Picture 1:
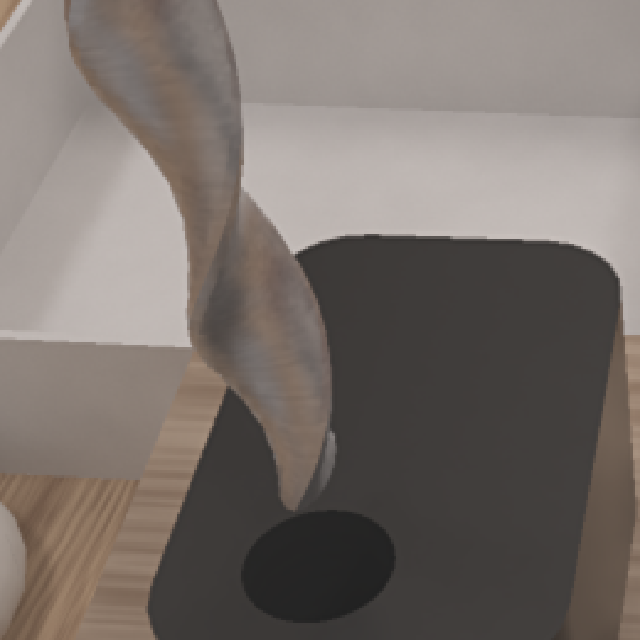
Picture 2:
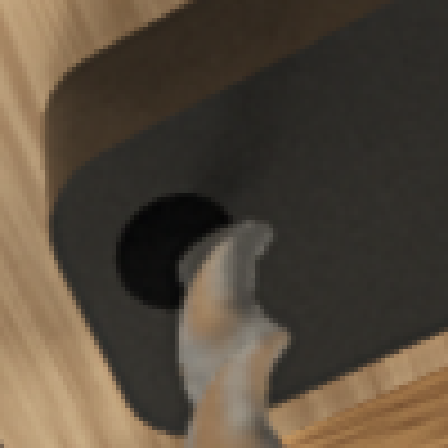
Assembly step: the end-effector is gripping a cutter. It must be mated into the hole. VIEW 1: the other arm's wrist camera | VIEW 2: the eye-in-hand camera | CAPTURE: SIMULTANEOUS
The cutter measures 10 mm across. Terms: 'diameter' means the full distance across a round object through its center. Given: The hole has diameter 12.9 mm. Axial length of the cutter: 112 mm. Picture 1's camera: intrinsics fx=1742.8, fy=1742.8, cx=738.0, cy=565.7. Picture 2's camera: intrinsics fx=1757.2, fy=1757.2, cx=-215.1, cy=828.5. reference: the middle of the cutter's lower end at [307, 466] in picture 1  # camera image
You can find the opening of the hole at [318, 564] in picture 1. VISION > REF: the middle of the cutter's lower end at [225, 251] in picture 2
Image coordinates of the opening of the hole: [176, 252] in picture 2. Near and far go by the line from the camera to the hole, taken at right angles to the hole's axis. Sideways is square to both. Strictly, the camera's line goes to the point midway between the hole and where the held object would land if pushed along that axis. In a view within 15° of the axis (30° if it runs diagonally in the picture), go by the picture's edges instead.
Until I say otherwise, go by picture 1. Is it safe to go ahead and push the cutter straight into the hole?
Not yet. Swing the cutter's rear end 4° right, pivoting on its leading end. Move the cutter 1 mm left and 5 mm towards the camera. Then push it straight in.
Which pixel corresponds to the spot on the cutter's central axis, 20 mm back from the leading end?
[240, 285]
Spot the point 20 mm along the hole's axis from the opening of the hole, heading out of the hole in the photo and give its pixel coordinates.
[270, 388]
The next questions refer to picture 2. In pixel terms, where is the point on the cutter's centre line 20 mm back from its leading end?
[233, 333]
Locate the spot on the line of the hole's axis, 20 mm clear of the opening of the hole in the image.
[194, 336]
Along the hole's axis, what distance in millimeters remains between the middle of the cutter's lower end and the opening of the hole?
7 mm
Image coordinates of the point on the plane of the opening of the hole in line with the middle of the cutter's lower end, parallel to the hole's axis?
[218, 224]
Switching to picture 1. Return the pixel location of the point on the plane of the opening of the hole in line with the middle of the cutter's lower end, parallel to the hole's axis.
[322, 522]
